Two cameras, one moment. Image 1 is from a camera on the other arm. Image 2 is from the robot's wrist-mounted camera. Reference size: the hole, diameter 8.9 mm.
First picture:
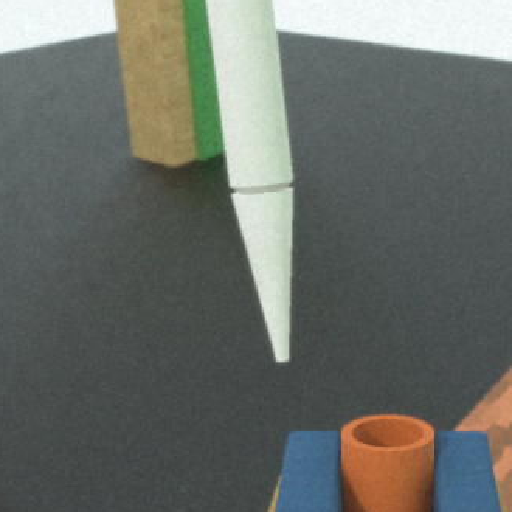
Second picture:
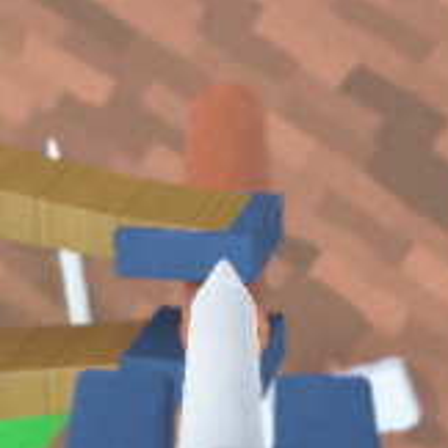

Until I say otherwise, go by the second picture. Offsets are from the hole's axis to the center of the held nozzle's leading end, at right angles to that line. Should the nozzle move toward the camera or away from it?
away

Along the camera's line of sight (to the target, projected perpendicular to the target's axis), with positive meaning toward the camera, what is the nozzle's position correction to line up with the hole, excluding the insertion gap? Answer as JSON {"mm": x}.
{"mm": -12.7}

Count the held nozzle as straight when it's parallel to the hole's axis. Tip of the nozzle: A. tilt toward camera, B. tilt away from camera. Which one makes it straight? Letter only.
A

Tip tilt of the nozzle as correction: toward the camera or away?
As correction, the tip should be tilted 5° toward the camera.
